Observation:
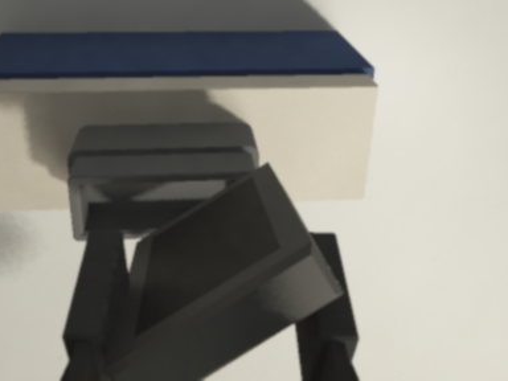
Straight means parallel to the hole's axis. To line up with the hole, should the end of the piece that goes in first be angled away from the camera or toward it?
toward

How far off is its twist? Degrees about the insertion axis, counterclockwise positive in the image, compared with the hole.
+31

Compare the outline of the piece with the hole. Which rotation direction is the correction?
Clockwise

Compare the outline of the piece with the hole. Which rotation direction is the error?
Counterclockwise

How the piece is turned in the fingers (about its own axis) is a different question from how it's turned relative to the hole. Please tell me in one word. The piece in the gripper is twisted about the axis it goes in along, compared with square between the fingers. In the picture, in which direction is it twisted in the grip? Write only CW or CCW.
CCW

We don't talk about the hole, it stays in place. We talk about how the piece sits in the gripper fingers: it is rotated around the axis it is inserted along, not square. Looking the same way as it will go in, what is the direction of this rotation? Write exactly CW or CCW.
CCW

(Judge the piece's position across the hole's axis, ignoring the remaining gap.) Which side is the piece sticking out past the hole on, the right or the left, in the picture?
right
